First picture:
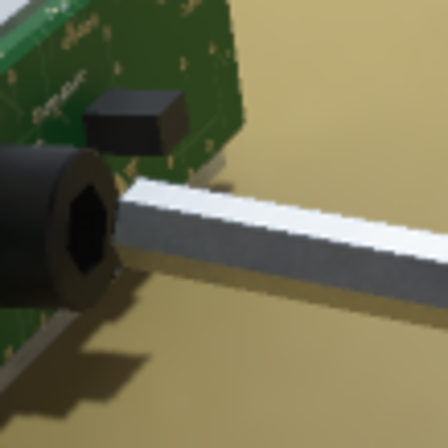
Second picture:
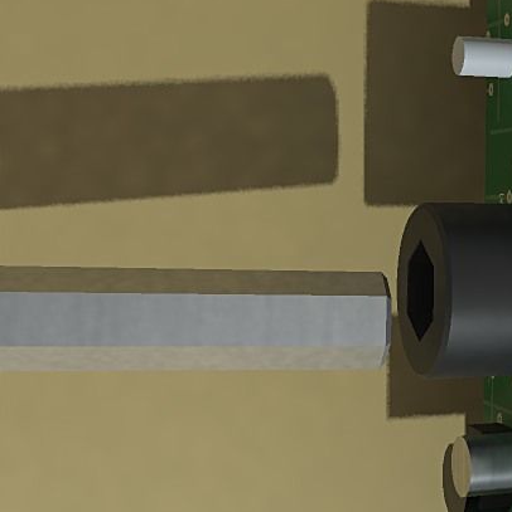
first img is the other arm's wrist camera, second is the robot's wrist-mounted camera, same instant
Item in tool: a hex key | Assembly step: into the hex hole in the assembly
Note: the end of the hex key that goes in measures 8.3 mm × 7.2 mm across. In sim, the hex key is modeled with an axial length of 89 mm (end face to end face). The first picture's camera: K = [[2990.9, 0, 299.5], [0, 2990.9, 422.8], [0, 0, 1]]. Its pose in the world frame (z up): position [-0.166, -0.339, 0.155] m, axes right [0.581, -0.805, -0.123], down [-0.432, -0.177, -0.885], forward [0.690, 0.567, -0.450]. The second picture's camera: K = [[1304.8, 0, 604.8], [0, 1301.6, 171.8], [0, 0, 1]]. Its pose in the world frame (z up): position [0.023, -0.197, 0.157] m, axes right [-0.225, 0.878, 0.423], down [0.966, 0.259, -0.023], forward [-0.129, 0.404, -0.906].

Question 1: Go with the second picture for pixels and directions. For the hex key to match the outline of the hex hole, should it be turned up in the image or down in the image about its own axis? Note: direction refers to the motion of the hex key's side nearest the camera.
down
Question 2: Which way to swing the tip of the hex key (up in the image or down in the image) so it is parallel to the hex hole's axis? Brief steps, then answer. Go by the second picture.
Tip at (386, 320)
20 mm back along its center line: (138, 319)
If it were straight, that would be at (138, 328)
The difference has a component of 8.9 px up in the image
At about 12.55 px/mm, that's 8.9 / 12.55 = 0.7 mm
Its back end leans asin(0.7 / 20) = 2° that way, so its tip points down in the image
=> up
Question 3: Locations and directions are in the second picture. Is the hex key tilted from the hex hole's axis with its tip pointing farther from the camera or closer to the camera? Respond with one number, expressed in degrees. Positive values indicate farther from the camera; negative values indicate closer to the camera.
-8
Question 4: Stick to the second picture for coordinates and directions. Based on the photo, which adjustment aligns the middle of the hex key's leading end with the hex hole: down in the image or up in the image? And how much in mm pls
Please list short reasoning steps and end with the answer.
Tip at (386, 320), hex hole at (419, 290)
Gap along the axis ≈ 2.9 mm
Pushed straight in, it lands at (419, 319)
Its miss has a component of 28.8 px down in the image
Scale that way ≈ 11.61 px/mm
Offset = 28.8 / 11.61 = 2.5 mm
=> 2.5 mm up
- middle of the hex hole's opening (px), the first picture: (87, 229)
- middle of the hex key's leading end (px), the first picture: (127, 221)
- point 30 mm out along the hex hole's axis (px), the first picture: (389, 244)
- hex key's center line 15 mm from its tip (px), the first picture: (275, 250)
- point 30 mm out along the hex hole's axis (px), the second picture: (41, 298)
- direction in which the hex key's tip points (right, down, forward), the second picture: [0.95, 0.04, 0.30]
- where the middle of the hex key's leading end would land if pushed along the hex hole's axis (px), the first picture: (99, 220)
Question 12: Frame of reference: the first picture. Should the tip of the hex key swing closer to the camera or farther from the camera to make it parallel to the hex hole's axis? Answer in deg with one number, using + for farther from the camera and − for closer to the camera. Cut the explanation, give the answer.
2
